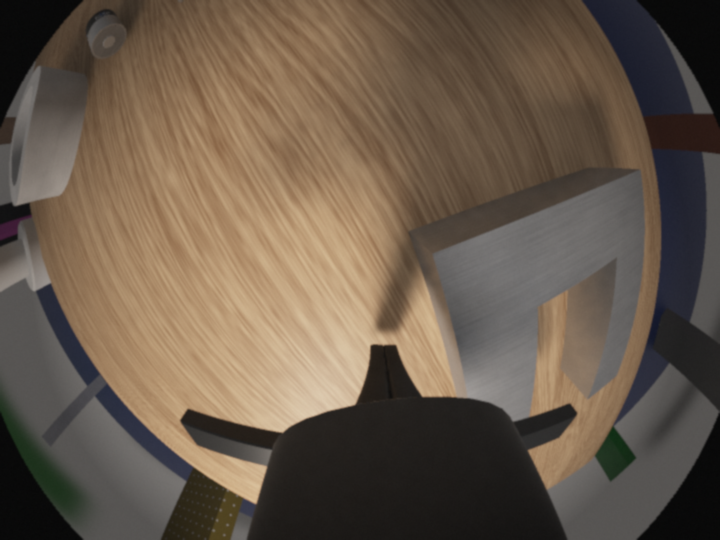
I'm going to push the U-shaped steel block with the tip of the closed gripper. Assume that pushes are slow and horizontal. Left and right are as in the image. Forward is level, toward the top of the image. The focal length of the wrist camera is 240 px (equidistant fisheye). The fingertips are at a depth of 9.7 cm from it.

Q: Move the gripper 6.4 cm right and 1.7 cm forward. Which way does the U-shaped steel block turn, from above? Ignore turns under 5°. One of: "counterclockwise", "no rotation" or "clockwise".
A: no rotation
